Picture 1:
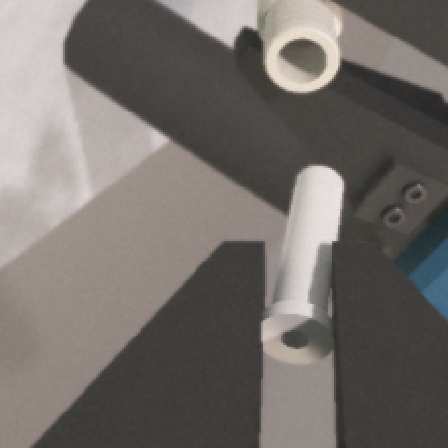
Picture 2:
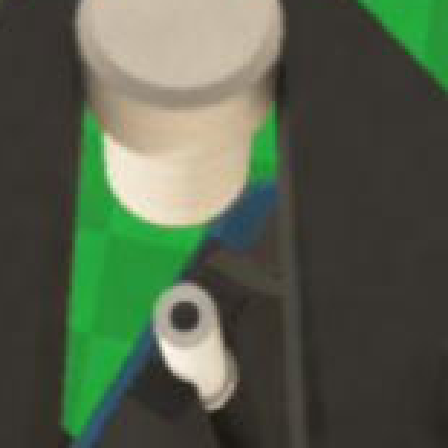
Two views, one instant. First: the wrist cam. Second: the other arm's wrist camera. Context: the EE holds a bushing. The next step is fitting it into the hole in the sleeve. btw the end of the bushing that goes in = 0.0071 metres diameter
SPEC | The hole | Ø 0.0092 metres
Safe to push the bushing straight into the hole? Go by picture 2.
Not yet. Swing the bushing's back end 5 deg to the left and 7 deg toward the viewer, pivoting on its leading end. Move the bushing 1.2 mm to the left and 2.5 mm away from the viewer. Then guide it straight in.
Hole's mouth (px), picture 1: (302, 61)
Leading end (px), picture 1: (319, 184)
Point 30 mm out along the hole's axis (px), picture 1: (308, 167)
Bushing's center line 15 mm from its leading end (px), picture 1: (308, 256)
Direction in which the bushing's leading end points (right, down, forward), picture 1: [0.11, -0.64, 0.76]
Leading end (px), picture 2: (184, 316)
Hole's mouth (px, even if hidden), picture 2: (177, 160)
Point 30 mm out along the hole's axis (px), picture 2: (174, 289)
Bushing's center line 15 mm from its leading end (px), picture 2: (193, 348)
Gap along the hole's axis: 31.2 mm
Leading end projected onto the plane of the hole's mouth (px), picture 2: (189, 185)
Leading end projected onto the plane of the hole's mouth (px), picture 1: (310, 72)
